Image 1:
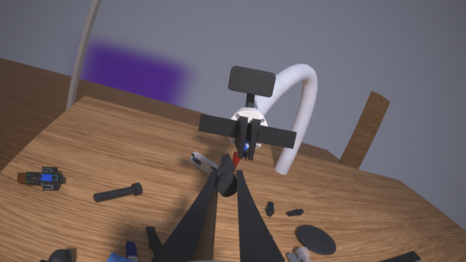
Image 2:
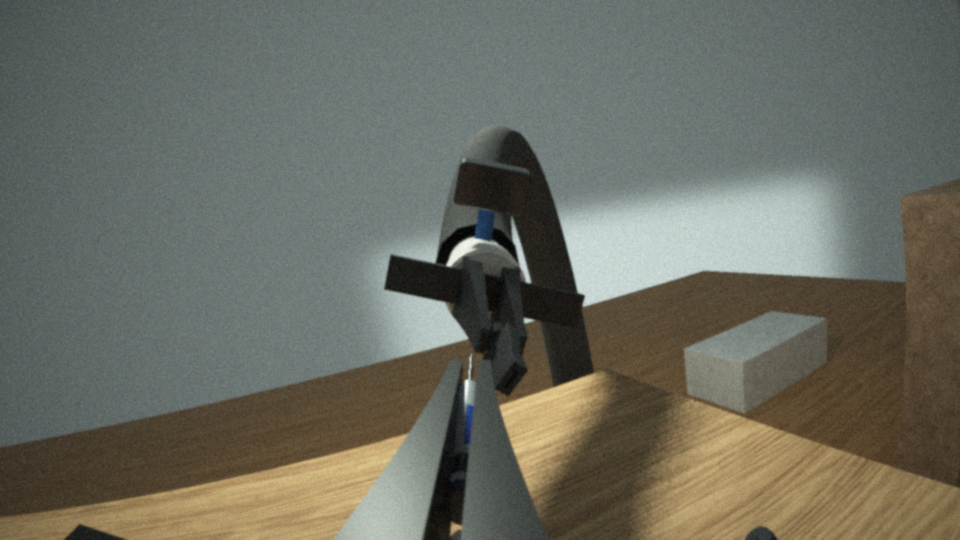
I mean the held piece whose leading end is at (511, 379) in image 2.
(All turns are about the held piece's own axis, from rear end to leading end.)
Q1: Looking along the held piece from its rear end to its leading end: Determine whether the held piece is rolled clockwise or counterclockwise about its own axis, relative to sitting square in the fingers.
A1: Counterclockwise
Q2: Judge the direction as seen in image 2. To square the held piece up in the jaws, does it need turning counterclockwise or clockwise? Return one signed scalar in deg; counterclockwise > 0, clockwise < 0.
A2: 22
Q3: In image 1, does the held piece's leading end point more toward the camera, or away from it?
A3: Away
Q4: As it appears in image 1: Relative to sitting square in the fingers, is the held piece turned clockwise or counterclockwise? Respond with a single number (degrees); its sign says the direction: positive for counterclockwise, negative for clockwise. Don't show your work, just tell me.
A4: 22
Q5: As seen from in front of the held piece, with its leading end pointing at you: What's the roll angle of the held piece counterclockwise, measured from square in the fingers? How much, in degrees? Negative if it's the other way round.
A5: -22
